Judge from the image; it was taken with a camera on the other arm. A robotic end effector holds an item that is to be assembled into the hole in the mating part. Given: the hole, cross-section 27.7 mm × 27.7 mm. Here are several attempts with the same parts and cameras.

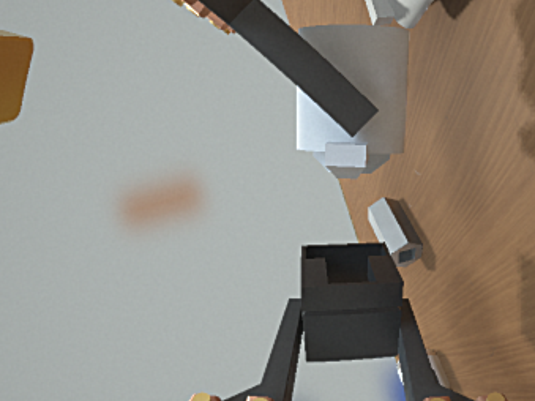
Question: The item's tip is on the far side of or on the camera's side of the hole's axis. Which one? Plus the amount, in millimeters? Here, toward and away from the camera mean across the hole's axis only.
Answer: 0 mm
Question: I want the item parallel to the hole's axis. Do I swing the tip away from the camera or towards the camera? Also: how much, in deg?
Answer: Away, 2 degrees
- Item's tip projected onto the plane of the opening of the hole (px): (349, 261)

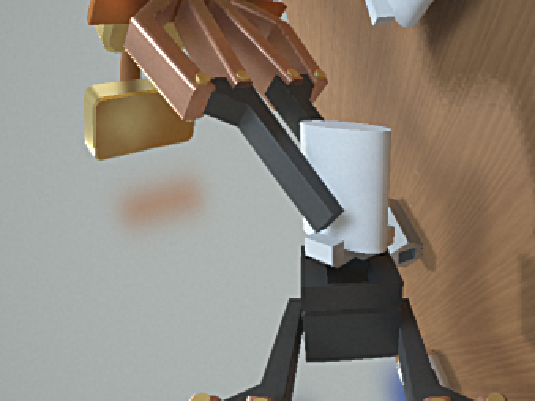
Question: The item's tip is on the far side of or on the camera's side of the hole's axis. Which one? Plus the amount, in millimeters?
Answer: Far side, 2 mm
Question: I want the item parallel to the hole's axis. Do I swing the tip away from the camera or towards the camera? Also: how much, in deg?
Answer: Towards, 2 degrees
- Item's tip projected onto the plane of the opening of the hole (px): (342, 259)

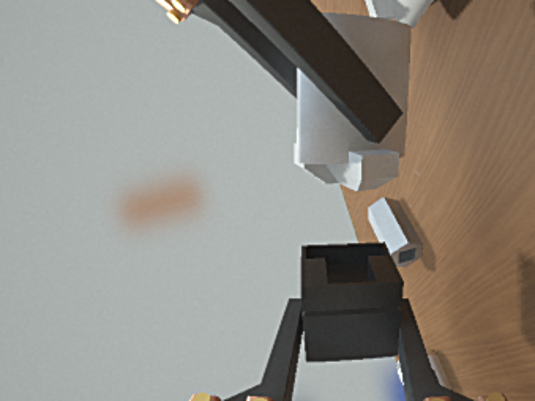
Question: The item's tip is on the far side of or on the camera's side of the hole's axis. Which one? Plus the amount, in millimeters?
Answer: Camera's side, 12 mm
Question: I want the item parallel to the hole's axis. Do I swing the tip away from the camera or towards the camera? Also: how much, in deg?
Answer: 0 degrees
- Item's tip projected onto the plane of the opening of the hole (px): (353, 280)

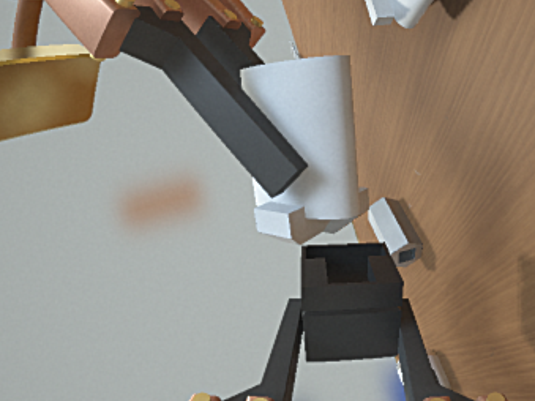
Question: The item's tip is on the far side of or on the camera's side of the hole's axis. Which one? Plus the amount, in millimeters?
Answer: Camera's side, 20 mm
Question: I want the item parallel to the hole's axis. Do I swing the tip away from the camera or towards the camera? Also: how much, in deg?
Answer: 0 degrees
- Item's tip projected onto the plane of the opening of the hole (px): (310, 293)

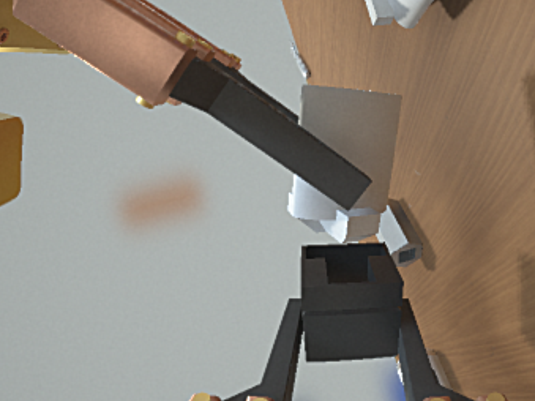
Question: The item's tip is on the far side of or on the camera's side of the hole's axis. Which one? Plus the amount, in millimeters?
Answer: Camera's side, 3 mm
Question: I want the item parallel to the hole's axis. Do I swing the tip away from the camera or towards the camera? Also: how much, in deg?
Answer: 0 degrees
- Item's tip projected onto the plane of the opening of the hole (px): (339, 266)

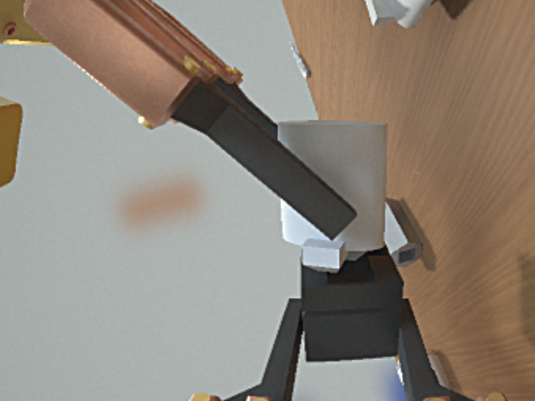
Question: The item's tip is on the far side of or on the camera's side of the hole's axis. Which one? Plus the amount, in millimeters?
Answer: Camera's side, 3 mm
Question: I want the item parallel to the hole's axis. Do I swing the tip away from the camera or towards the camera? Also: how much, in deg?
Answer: 0 degrees
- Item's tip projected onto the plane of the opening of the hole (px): (332, 266)

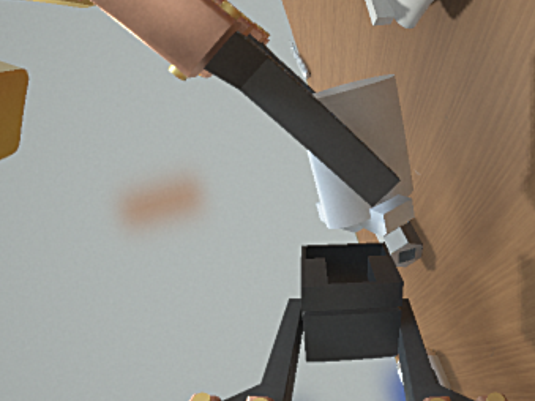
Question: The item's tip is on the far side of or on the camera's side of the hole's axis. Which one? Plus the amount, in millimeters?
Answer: Camera's side, 2 mm
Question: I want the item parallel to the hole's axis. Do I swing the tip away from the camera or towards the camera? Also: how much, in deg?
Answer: Towards, 8 degrees
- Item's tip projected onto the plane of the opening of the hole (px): (375, 264)

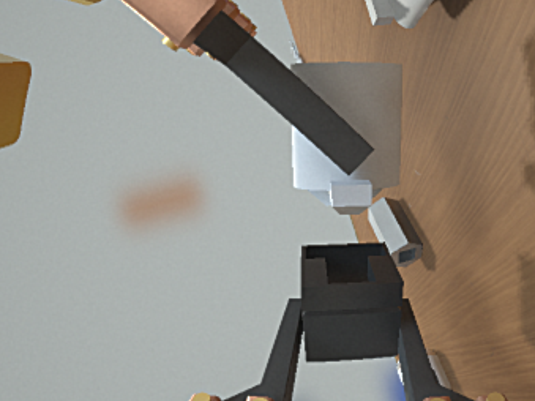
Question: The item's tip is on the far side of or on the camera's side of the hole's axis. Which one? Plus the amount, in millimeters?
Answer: 0 mm
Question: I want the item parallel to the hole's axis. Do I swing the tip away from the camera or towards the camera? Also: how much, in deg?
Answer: 0 degrees
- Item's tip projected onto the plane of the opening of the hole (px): (347, 262)
